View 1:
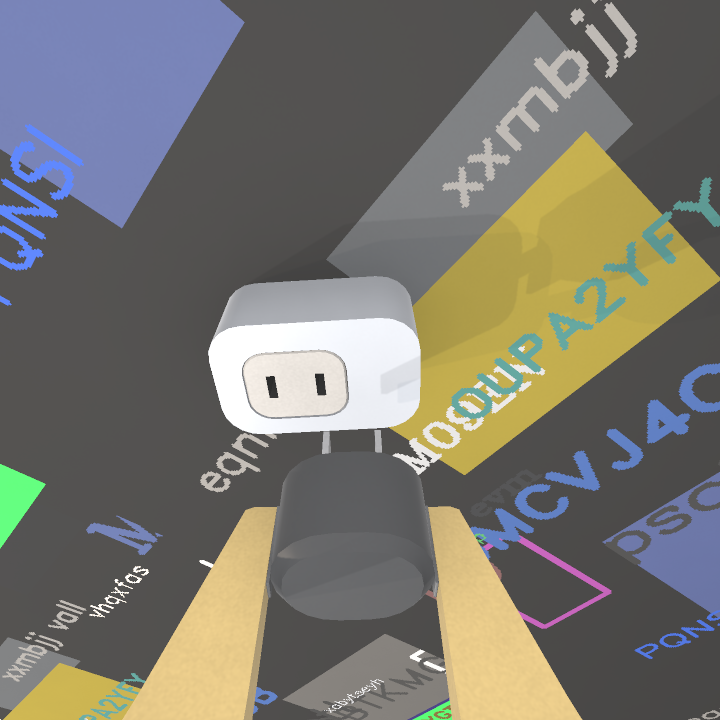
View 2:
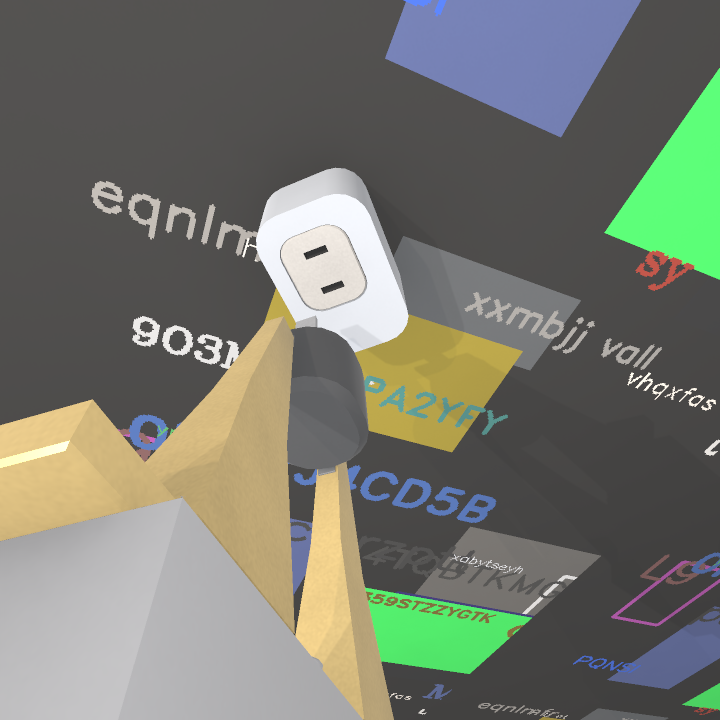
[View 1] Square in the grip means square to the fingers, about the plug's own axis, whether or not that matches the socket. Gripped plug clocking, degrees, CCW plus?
+2°
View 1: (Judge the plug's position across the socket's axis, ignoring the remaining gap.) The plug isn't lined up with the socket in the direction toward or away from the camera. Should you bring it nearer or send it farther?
Nearer
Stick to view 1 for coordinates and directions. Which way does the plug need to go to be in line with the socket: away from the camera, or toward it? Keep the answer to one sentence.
It needs to go toward the camera.
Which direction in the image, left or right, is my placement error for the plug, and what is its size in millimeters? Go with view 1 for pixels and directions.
Right, 15.3 mm
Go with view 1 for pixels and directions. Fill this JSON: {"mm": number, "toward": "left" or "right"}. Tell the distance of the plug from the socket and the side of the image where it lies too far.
{"mm": 15.3, "toward": "right"}
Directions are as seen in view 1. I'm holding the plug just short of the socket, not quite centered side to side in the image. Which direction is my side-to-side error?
Rightward.
